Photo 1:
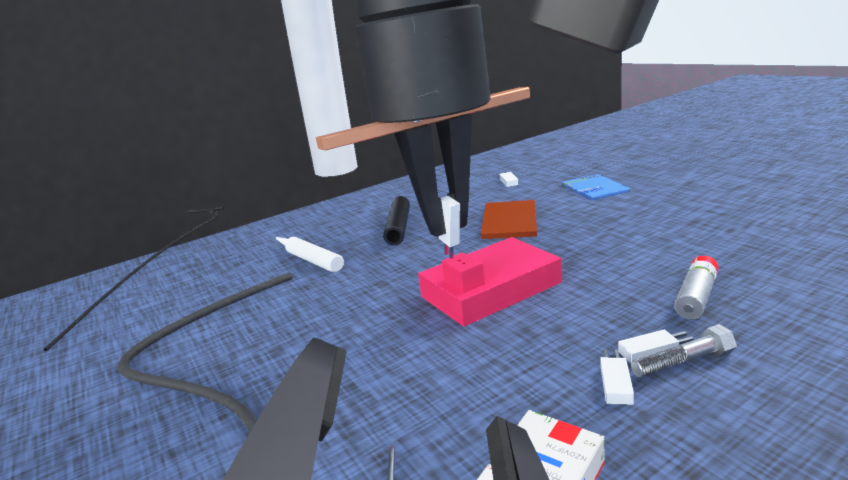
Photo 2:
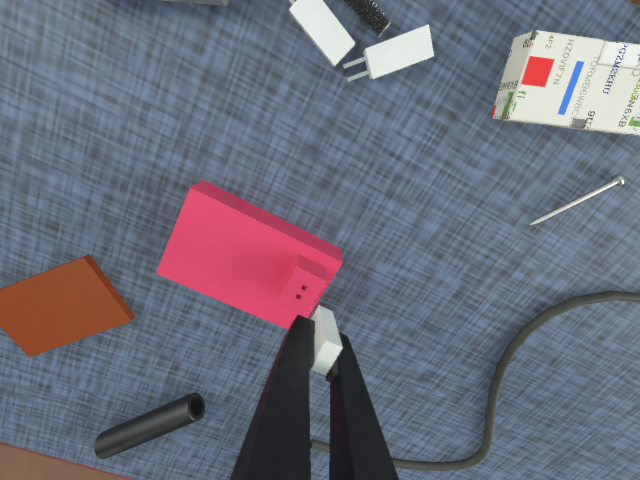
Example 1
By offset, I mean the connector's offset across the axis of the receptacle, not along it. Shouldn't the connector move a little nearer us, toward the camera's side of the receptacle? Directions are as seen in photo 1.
No

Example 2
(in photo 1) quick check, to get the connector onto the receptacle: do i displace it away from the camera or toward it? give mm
away from the camera, 3.8 mm

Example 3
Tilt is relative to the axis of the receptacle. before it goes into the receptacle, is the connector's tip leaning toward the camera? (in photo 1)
no

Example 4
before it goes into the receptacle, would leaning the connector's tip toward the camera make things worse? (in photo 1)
no

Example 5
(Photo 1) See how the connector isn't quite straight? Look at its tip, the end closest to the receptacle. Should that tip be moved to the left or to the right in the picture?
Right

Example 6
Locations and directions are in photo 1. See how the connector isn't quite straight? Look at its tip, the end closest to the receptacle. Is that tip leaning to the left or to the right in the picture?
Left

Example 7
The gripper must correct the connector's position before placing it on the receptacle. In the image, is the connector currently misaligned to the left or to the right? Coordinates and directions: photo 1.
To the left

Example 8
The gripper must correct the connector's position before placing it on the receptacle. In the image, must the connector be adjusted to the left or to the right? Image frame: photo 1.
To the right
